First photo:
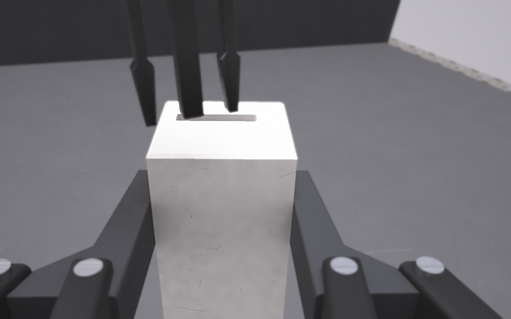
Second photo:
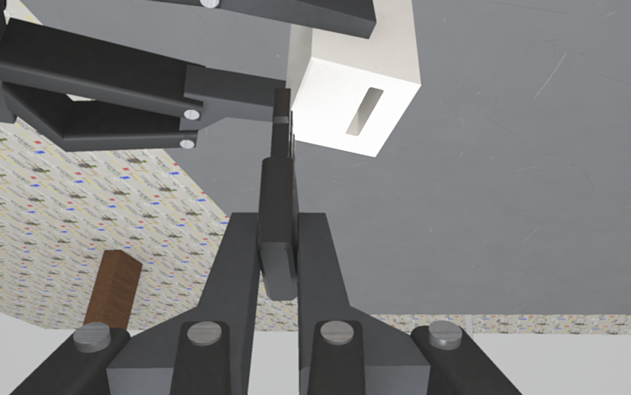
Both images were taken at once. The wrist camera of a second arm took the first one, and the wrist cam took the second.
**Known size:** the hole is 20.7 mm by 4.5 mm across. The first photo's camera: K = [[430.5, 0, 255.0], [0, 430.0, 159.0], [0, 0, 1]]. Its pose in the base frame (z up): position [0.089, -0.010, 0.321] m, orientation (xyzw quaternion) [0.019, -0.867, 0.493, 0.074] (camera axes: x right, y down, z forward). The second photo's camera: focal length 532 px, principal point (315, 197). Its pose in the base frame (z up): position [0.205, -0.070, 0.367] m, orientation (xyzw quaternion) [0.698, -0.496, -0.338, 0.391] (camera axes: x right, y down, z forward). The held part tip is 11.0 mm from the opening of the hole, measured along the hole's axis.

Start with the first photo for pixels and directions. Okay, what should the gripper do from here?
Tilt the held part's back end 3° to the right, pivoting on its tip. Twist it 19° clockwise, as seen from its back end. Move the held part 5.5 mm to the right and 23.1 mm further from the camera. Then push it straight in.

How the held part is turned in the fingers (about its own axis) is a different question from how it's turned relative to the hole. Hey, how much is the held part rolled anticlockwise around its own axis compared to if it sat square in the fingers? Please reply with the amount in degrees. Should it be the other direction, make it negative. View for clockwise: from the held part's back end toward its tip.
4
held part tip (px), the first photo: (191, 115)
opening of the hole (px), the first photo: (216, 117)
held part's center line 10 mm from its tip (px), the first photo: (186, 65)
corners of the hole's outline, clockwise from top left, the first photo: (177, 113), (256, 114), (257, 121), (175, 120)
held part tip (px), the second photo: (285, 114)
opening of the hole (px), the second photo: (363, 113)
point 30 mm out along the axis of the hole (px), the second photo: (365, 199)
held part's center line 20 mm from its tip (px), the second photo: (282, 174)
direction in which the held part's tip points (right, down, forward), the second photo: [0.00, -0.80, 0.60]
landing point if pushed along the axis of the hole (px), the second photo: (288, 84)
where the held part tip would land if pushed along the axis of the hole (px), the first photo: (194, 163)
